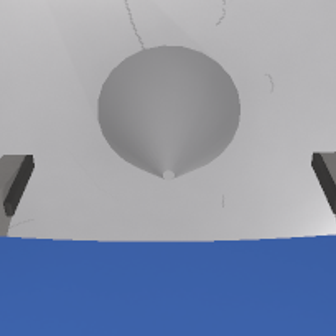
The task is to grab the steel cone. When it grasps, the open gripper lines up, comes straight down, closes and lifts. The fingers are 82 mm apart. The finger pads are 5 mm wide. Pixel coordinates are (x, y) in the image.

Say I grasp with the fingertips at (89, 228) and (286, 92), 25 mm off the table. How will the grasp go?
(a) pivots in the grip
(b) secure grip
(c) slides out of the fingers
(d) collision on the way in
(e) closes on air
c
